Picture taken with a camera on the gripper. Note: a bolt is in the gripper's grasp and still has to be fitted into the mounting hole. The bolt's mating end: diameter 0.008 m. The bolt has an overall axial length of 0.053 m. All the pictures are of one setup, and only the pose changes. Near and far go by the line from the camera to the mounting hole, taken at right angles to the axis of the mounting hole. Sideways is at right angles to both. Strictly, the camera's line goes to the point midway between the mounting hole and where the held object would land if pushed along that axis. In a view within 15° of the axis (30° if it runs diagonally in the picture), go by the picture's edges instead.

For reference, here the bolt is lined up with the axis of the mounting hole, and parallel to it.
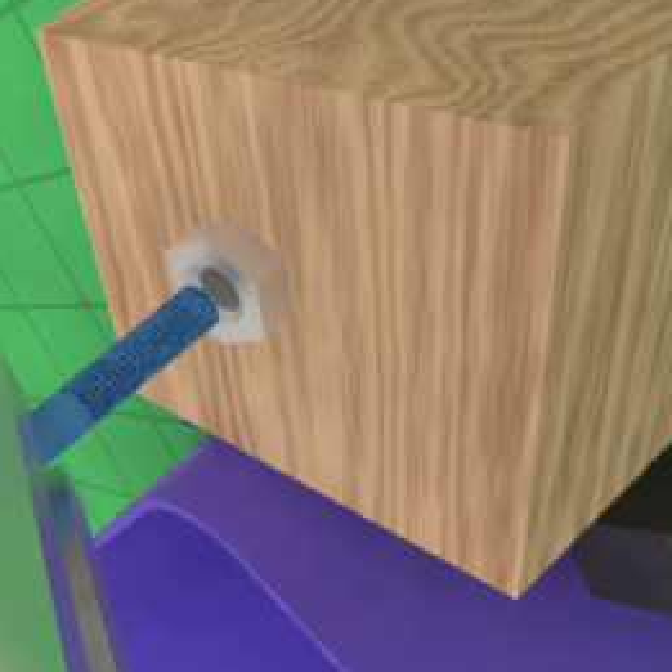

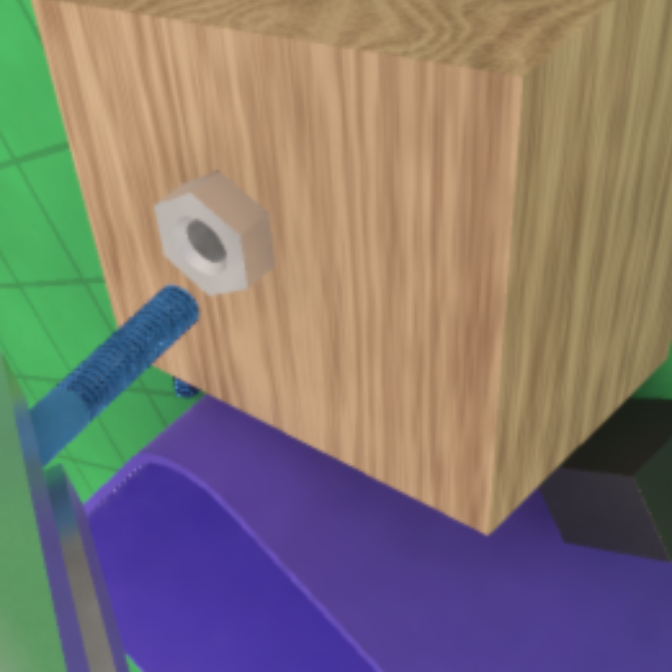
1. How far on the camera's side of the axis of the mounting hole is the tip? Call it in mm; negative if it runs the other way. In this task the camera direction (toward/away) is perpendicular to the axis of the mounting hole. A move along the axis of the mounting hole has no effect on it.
1.0
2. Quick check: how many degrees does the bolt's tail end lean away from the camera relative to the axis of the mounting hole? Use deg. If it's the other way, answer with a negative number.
-7
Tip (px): [180, 304]

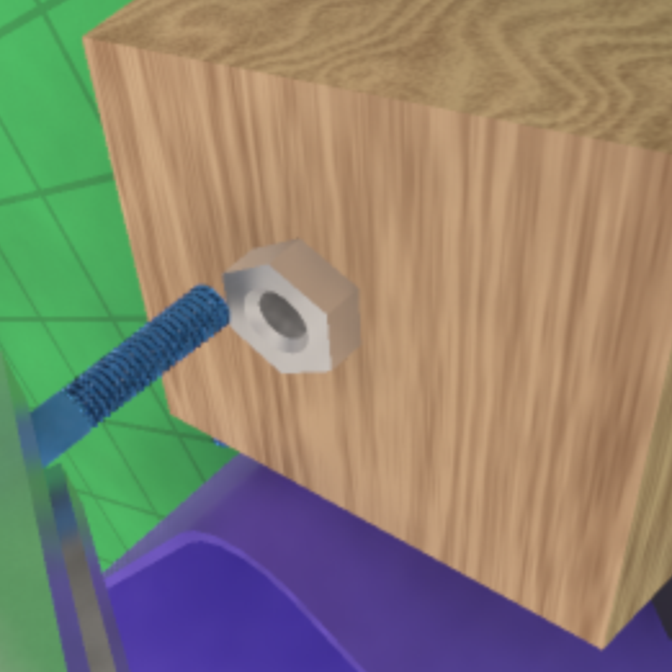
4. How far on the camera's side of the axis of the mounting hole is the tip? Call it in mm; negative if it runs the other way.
-6.0
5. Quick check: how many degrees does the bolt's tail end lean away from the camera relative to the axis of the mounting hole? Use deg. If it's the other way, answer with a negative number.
5
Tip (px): [213, 303]

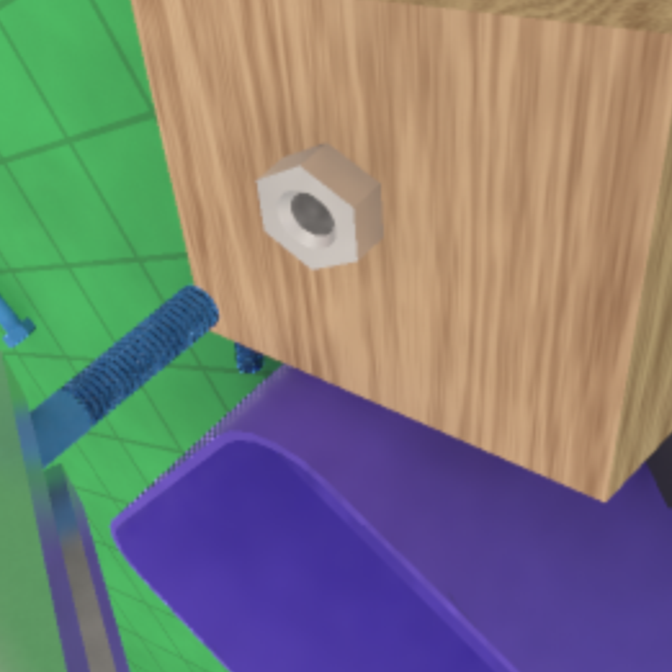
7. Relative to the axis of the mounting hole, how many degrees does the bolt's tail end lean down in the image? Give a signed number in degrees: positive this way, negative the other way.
-2
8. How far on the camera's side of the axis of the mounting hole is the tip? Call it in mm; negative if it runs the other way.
2.0
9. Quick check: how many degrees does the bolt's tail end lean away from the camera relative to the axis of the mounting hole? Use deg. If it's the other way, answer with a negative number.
-1
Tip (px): [201, 304]

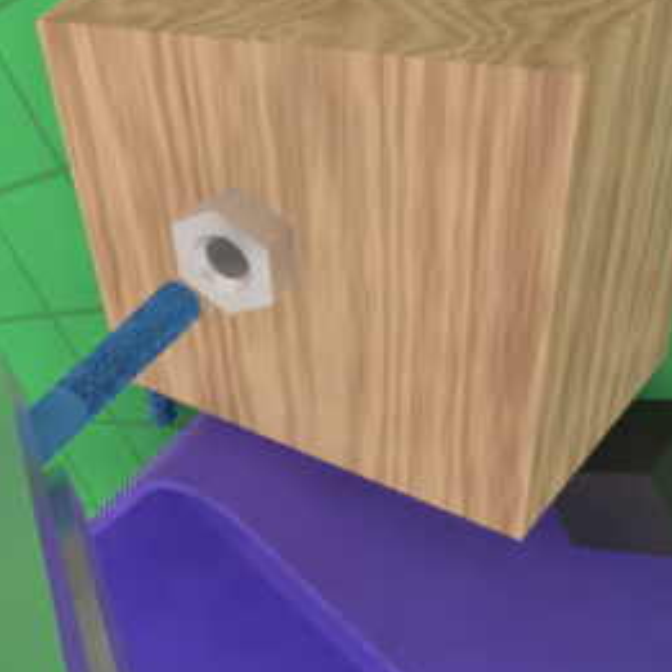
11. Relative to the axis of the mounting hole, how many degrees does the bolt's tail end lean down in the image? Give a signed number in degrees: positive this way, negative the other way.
0
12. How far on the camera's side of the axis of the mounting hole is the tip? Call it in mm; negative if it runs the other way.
0.0
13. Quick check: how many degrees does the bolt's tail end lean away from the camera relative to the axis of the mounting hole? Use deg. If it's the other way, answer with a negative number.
0
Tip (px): [182, 299]

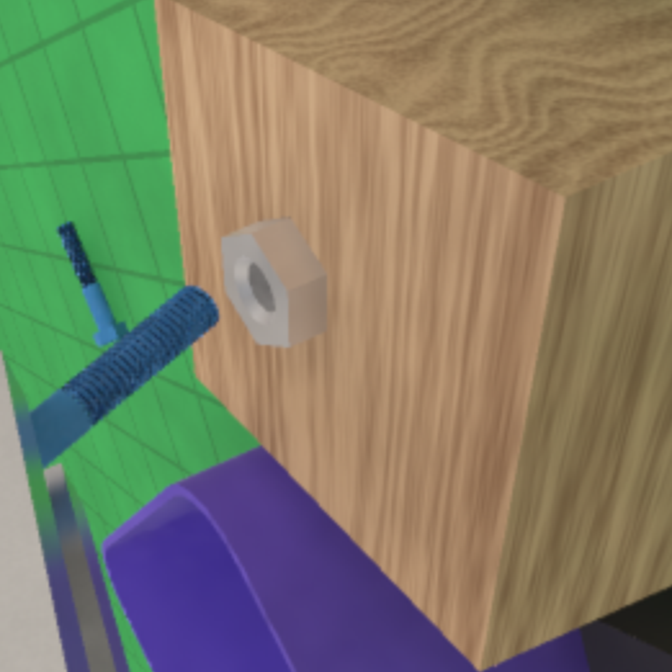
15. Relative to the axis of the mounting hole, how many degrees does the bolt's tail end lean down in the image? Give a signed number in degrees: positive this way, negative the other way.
15
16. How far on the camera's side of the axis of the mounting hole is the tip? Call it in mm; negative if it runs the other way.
-1.0
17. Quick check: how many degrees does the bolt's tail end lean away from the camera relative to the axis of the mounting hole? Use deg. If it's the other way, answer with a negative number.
-11
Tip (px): [201, 304]

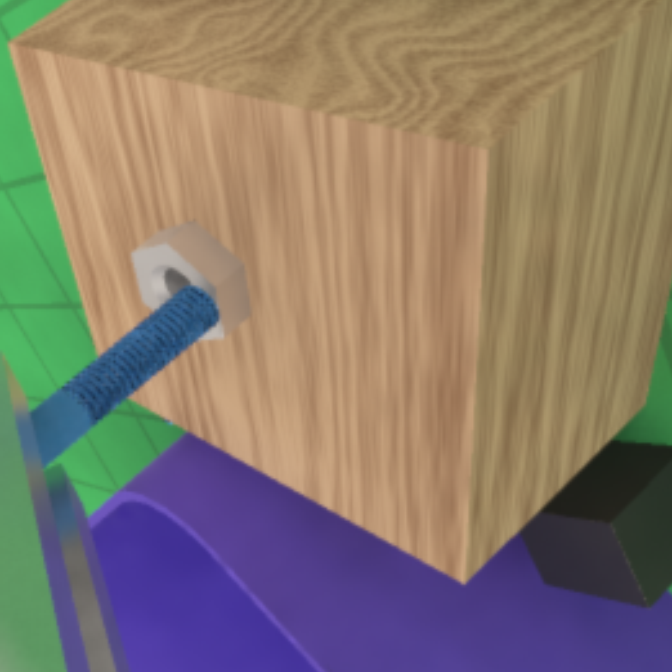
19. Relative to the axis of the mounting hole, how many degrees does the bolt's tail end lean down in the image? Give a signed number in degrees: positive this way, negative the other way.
0
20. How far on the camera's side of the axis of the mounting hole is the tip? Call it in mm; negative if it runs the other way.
8.0
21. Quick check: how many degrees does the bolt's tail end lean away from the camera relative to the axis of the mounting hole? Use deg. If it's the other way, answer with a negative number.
0
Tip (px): [201, 304]

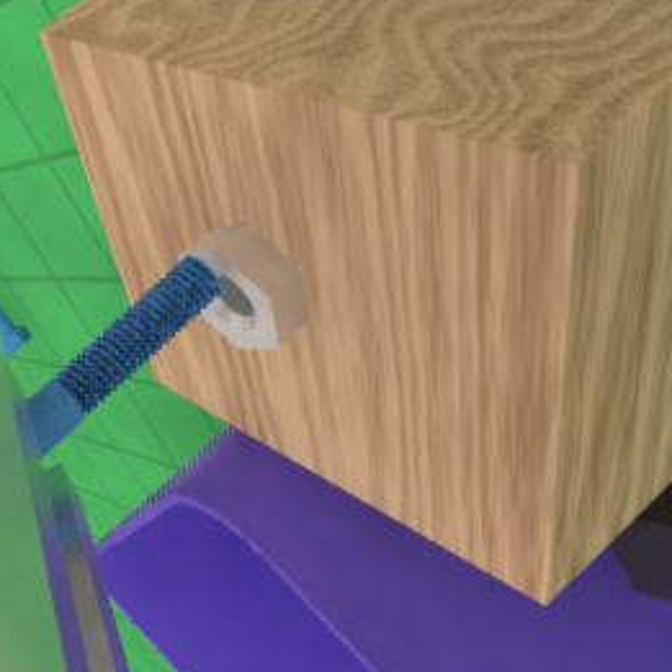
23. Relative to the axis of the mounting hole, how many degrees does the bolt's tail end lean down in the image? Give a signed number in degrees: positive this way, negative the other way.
2
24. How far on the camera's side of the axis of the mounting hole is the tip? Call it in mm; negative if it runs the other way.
6.3
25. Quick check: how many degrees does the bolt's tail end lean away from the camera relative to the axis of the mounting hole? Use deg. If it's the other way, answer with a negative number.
7
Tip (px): [204, 274]
